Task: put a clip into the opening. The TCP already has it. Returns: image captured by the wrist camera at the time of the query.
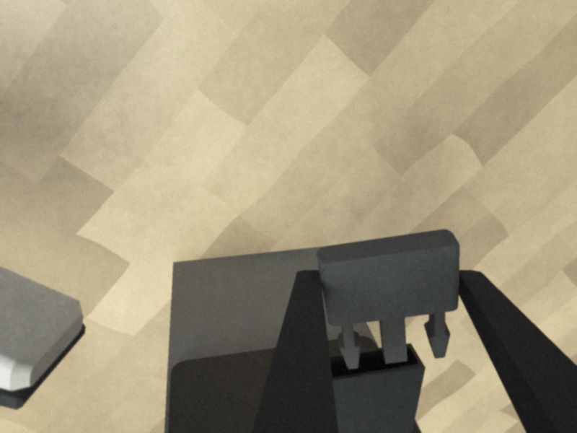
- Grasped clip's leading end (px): (394, 354)
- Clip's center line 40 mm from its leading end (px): (386, 255)
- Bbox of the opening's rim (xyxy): [308, 345, 419, 380]
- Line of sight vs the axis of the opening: 44.2°
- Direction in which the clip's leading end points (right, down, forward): [0.17, 0.84, 0.51]
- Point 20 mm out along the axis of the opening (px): (369, 315)
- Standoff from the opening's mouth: 3.9 mm
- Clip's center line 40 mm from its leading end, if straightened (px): (410, 250)
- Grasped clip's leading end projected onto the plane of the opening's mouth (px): (392, 363)
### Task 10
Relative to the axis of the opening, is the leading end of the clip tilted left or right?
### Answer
Right
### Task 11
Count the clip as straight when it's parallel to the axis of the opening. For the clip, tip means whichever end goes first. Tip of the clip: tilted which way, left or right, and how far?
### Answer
9.0° to the right
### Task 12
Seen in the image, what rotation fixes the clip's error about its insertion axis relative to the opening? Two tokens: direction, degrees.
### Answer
anticlockwise 11.0
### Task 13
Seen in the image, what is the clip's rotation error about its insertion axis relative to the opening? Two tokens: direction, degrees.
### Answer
clockwise 11.0
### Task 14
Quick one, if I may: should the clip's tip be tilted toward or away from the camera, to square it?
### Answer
Toward
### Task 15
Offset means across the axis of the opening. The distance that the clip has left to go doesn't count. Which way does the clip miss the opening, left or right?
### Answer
right
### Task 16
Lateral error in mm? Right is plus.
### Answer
9.2 mm
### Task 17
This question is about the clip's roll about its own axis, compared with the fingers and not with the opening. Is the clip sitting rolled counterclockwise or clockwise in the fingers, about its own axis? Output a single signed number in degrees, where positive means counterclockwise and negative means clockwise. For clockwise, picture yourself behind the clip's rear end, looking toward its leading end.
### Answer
0.2
